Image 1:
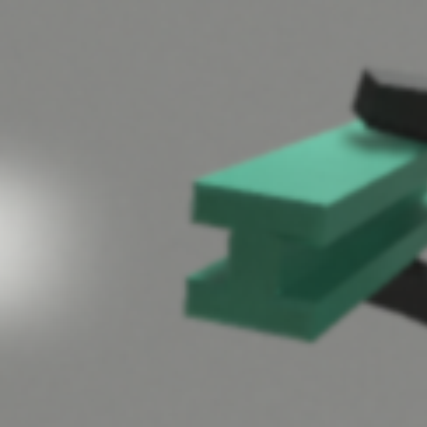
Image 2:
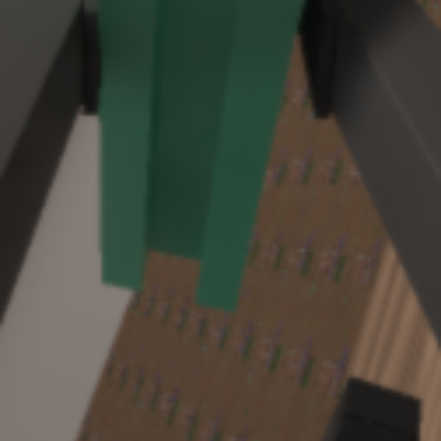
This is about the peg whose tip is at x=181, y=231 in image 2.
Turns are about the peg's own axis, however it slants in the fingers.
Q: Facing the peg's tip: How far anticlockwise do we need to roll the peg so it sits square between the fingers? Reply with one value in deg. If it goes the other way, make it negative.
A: -11

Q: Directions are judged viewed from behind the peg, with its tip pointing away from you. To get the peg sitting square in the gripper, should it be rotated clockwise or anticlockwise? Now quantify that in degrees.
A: anticlockwise, 11 degrees

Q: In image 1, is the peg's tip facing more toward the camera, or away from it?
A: toward

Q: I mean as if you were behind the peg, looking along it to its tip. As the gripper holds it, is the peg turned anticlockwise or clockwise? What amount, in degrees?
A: clockwise, 11 degrees
